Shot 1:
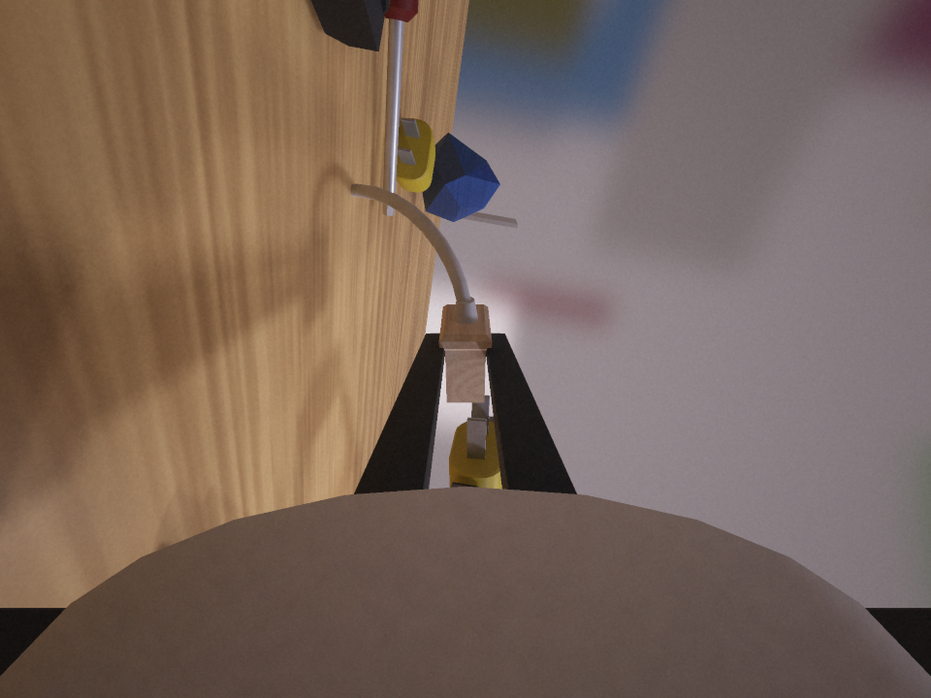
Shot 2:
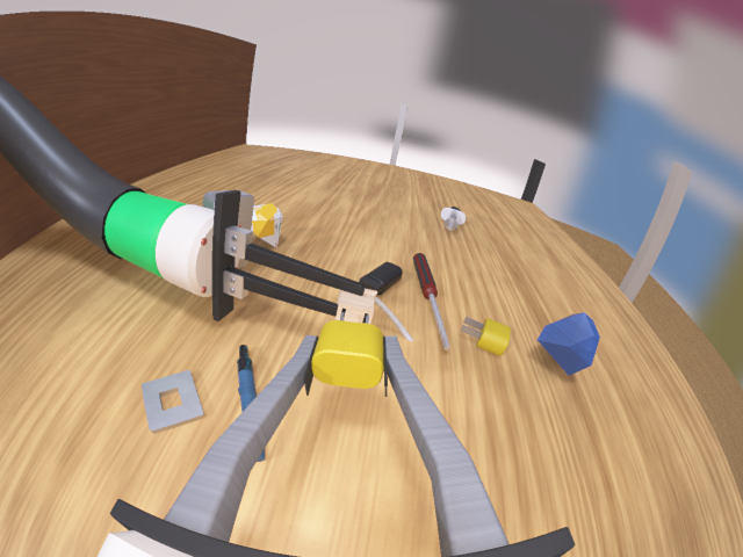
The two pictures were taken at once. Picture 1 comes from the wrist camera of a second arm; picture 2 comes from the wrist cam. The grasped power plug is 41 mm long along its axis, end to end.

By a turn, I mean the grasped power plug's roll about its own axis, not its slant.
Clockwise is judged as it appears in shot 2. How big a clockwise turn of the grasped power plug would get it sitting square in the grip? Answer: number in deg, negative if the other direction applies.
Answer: -6
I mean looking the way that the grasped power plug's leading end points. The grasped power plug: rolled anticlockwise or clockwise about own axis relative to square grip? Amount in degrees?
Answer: 6° clockwise
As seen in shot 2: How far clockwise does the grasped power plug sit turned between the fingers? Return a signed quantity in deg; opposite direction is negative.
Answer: 6
